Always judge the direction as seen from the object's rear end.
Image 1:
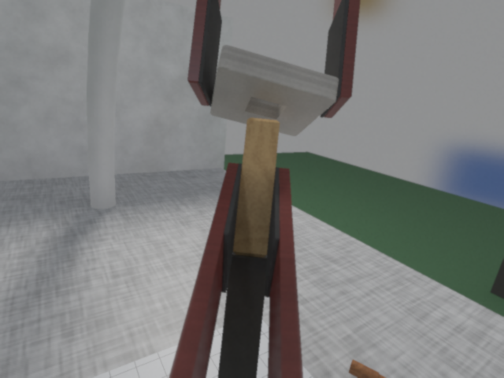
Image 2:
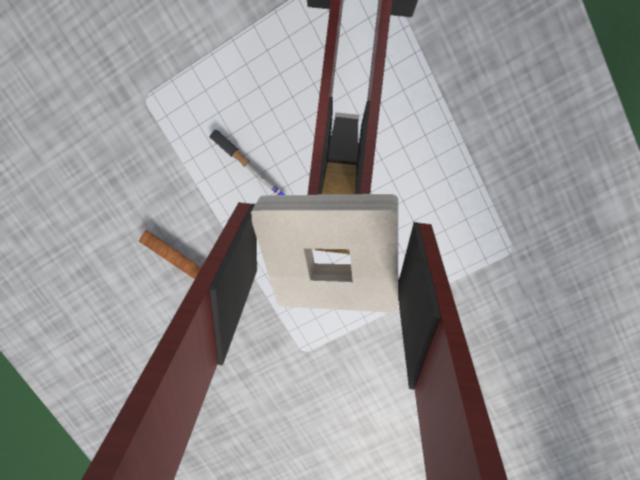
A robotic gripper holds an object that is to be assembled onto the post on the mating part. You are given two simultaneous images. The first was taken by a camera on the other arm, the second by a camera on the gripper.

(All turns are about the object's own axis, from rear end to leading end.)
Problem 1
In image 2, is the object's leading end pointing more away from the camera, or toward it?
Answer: away
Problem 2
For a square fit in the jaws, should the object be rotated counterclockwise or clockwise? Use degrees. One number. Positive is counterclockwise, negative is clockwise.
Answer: -11
